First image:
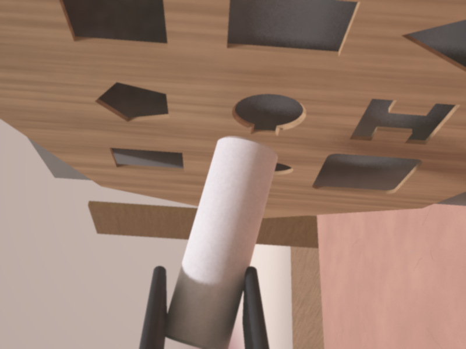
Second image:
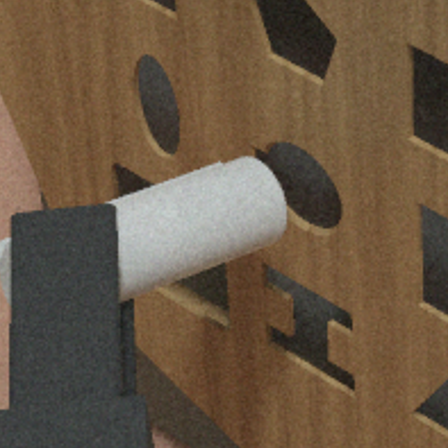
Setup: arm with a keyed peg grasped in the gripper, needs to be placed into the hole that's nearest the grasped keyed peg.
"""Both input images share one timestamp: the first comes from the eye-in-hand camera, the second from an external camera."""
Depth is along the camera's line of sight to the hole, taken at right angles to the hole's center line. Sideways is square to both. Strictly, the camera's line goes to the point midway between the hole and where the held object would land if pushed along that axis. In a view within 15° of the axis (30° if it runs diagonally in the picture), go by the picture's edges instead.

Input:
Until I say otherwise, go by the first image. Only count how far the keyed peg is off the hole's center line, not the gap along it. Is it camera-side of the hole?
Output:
Yes.
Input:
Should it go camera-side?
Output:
No.
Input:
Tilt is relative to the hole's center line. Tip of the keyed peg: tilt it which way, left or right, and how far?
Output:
12° to the left
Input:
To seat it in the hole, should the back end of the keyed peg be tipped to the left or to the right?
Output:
right
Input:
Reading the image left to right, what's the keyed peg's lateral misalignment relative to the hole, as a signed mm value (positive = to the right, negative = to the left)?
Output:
-5.7 mm
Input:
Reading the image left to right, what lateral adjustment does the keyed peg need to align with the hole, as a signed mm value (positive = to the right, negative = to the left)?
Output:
+5.7 mm
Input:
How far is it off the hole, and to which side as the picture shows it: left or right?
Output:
5.7 mm to the left
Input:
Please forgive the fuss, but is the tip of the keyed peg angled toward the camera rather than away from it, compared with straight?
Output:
Yes
